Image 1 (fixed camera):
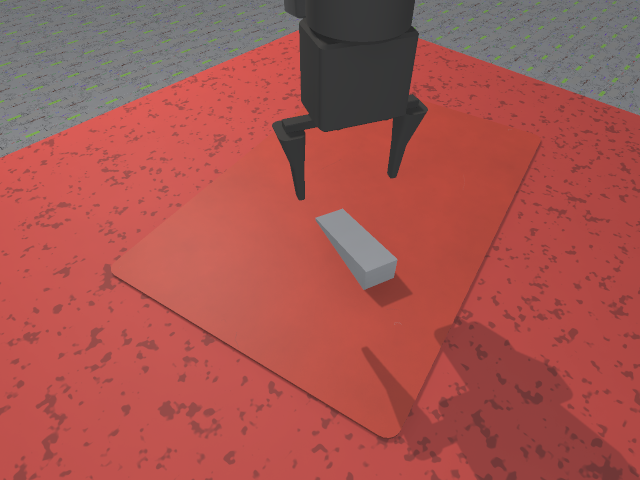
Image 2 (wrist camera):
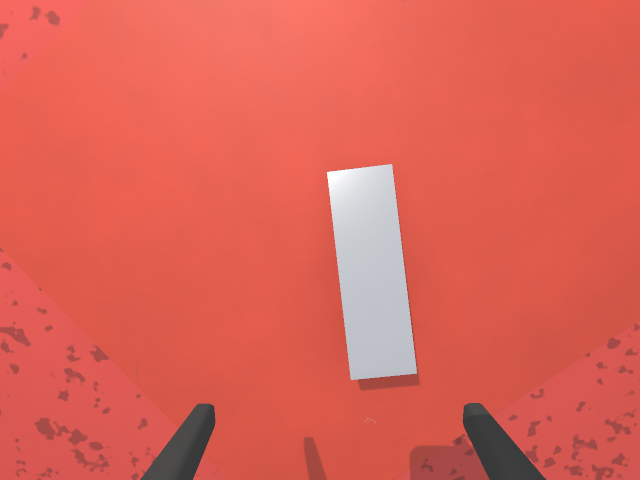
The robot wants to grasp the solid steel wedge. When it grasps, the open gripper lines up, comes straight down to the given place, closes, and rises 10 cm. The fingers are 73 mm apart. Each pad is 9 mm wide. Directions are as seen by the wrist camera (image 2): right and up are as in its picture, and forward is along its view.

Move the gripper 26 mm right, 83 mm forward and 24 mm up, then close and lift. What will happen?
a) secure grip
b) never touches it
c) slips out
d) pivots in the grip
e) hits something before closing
a
